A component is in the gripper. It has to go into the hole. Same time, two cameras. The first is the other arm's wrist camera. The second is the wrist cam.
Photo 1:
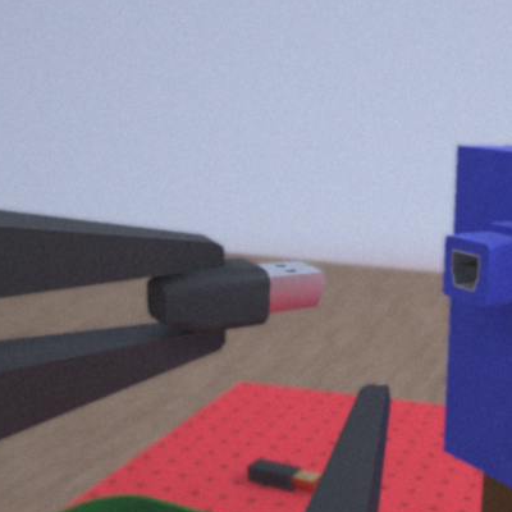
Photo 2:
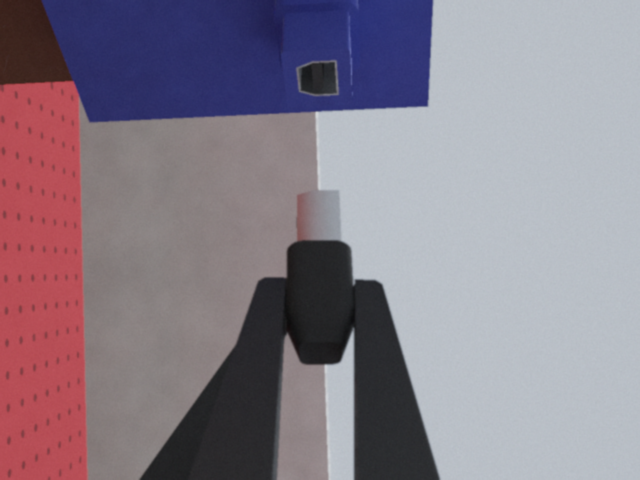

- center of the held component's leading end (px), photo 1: [311, 284]
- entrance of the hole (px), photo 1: [465, 270]
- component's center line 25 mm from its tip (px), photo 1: [184, 298]
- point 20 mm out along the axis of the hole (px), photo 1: [393, 280]
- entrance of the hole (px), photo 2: [317, 78]
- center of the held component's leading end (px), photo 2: [317, 204]
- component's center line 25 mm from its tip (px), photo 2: [320, 326]
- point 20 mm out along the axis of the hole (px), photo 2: [316, 145]
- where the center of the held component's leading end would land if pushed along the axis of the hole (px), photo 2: [319, 68]
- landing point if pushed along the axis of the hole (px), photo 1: [457, 266]
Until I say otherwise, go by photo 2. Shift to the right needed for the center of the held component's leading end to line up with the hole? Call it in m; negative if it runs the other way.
0.000
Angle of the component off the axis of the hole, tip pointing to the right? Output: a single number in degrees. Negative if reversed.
-1
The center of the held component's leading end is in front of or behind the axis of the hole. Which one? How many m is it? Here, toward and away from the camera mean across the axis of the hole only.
in front, 0.003 m
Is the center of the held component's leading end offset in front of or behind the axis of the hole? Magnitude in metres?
in front, 0.003 m
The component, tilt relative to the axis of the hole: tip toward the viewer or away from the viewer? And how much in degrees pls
toward, 2 degrees
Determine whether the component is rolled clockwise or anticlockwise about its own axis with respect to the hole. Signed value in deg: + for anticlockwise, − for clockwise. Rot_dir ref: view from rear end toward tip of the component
-5
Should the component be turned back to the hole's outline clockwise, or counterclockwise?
counterclockwise
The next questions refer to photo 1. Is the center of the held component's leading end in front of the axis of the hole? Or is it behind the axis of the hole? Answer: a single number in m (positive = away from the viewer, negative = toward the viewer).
0.002
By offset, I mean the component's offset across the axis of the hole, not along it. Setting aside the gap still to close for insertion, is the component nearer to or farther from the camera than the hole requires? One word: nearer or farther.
farther
